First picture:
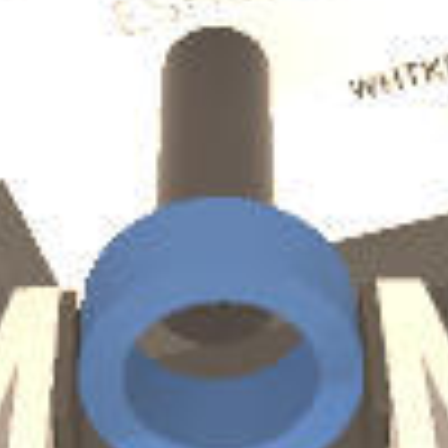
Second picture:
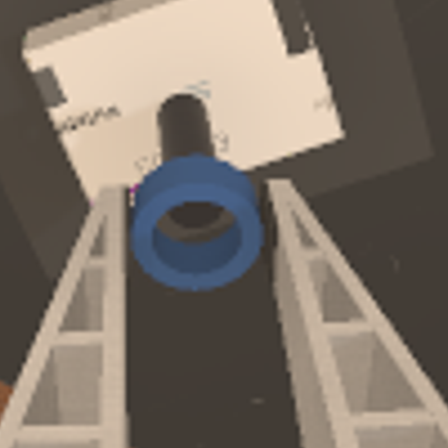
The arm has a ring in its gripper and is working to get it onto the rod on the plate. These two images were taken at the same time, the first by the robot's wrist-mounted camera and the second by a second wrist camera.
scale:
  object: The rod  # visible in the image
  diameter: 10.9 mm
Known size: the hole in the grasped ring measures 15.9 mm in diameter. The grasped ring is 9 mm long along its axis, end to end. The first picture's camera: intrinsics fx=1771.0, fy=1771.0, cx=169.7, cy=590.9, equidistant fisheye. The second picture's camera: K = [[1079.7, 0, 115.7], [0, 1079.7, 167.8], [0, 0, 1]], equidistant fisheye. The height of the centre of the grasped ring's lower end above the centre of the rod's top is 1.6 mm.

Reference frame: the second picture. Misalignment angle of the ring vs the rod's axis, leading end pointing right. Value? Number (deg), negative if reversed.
2
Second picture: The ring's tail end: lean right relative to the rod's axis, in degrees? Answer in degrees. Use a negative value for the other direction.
-2
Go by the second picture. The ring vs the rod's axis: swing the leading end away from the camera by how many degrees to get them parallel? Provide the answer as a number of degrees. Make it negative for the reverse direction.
2
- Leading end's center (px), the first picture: [217, 307]
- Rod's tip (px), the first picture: [215, 296]
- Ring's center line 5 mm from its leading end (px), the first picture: [219, 344]
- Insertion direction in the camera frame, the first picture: [0.02, -0.75, 0.66]
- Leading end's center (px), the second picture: [194, 208]
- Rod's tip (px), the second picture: [195, 203]
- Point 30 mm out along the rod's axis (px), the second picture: [209, 300]
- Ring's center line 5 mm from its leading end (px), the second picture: [195, 224]
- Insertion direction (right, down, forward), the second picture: [-0.01, -0.49, 0.87]
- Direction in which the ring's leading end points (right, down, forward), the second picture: [0.02, -0.52, 0.85]
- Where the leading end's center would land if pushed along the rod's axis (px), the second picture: [194, 204]
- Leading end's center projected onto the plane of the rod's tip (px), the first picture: [217, 296]
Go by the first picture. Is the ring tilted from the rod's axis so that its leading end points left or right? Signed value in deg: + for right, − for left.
-2
